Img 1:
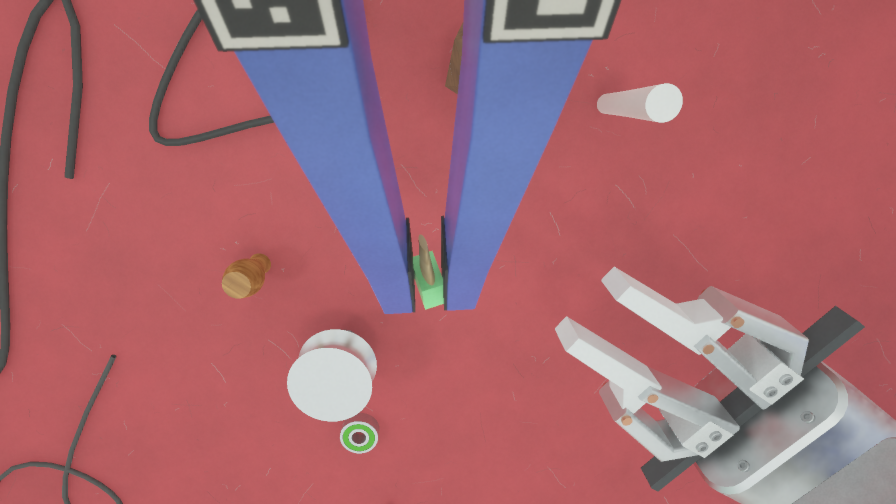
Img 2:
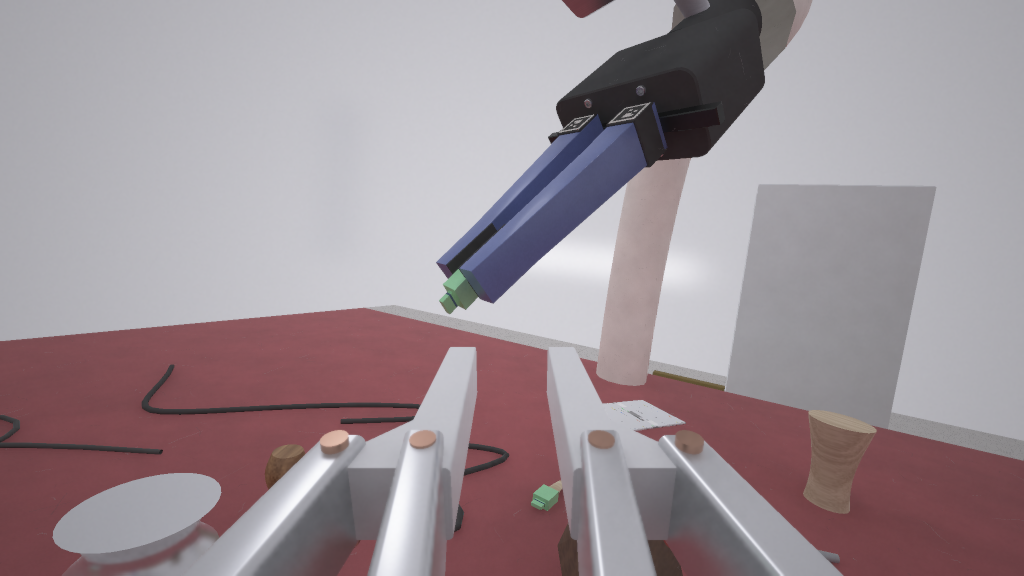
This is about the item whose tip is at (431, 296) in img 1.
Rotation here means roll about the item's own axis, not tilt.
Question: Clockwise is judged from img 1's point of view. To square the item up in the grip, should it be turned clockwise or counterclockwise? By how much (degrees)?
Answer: 15 deg clockwise
